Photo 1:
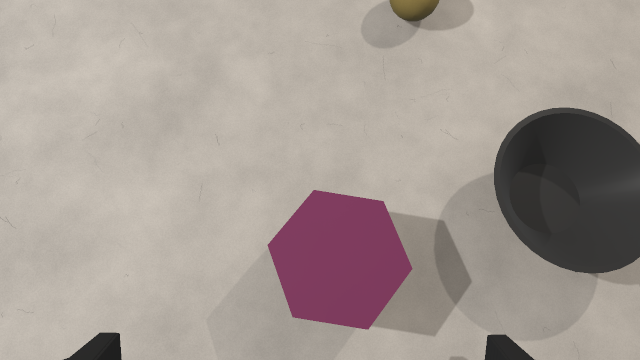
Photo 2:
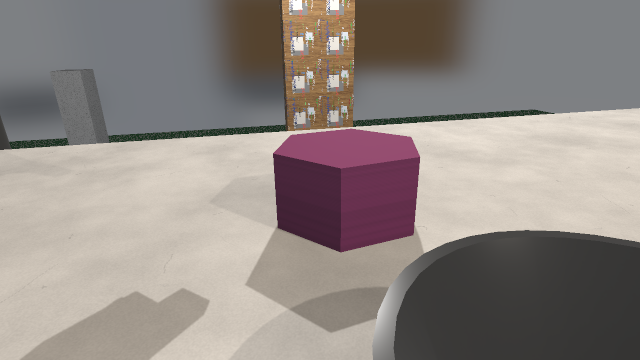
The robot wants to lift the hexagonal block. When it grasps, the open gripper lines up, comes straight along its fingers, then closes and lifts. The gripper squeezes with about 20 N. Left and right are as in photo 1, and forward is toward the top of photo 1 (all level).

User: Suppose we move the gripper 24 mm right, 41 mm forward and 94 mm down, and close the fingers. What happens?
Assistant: It's held firmly, and lifts cleanly.

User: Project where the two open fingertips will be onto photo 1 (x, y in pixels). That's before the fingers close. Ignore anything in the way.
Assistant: (252, 241) and (445, 243)

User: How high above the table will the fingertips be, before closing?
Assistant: 24 mm
